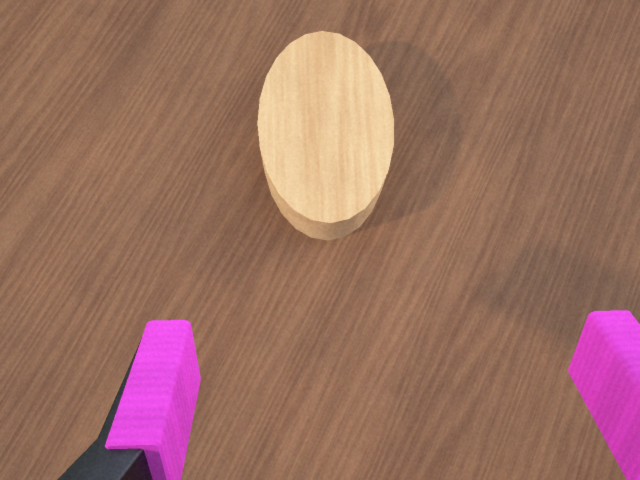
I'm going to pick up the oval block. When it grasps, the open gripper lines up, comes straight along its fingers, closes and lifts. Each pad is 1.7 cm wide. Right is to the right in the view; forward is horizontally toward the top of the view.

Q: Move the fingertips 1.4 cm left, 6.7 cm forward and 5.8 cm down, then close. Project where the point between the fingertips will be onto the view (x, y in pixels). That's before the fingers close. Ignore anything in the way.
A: (321, 174)

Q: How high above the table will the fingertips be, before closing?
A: 1.4 cm

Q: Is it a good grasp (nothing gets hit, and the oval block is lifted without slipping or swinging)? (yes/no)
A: yes

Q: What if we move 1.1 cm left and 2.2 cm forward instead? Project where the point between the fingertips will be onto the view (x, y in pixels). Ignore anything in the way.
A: (339, 254)

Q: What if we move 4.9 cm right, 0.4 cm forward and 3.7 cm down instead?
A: (535, 343)

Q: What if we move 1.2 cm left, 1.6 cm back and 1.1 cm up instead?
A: (338, 421)

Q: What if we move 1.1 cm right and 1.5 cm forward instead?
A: (433, 284)
